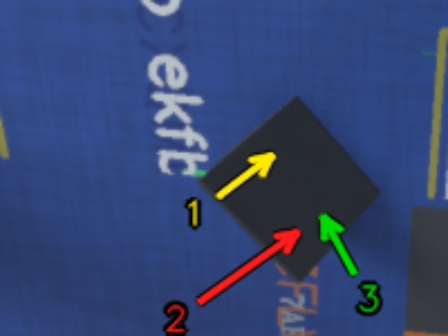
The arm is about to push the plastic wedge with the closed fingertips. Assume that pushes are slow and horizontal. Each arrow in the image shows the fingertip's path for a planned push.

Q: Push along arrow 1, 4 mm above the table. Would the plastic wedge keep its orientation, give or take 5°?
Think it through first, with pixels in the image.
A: The push goes from (219, 195) to (271, 156).
In the image, it goes mostly right.
The center of mass is at (292, 187). Projected to the push's height, it's at (300, 176).
The push's line passes above the center of mass.
Pushing right, above the center of mass, turns it clockwise.
Answer: No.
